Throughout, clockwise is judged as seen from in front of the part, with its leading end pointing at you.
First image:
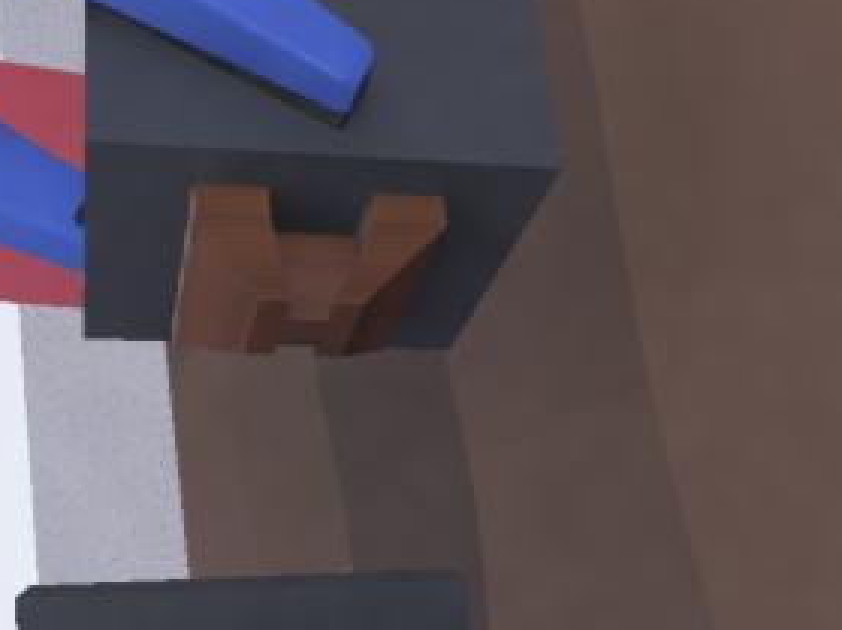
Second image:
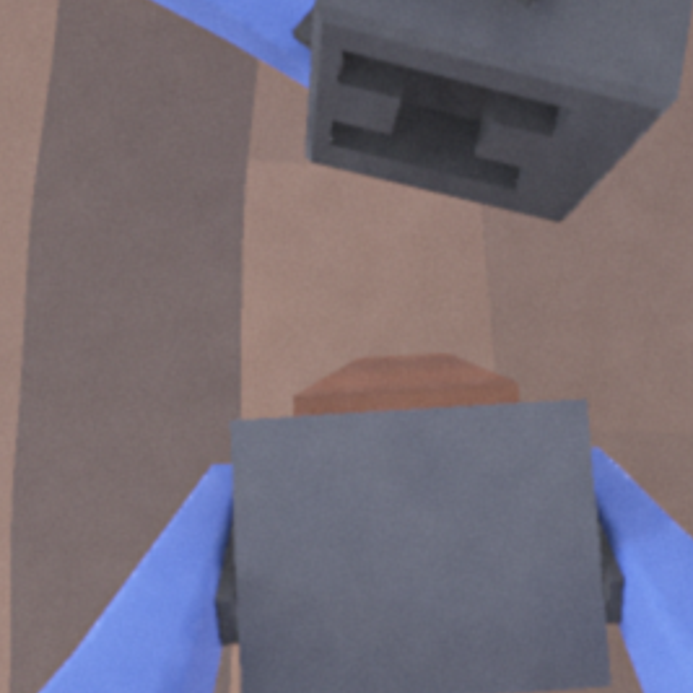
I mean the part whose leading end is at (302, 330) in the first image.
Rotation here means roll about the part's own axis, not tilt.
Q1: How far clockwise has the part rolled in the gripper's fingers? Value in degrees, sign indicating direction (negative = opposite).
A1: 1
